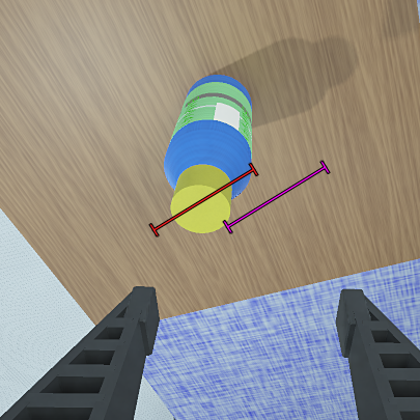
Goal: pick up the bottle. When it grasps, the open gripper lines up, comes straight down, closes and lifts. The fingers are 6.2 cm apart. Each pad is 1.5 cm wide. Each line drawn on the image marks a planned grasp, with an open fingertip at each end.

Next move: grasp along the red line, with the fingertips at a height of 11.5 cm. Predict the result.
It's held firmly, and lifts cleanly.
